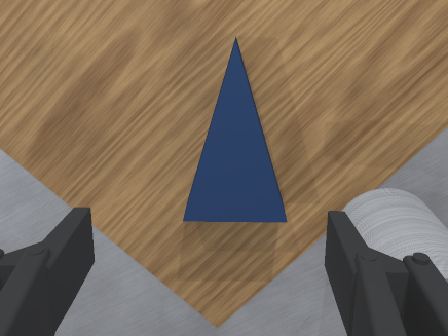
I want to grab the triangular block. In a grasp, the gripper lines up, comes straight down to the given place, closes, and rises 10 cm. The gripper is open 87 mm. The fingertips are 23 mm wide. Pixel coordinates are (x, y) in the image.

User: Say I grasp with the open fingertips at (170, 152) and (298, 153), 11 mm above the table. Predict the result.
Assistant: It's held firmly, and lifts cleanly.
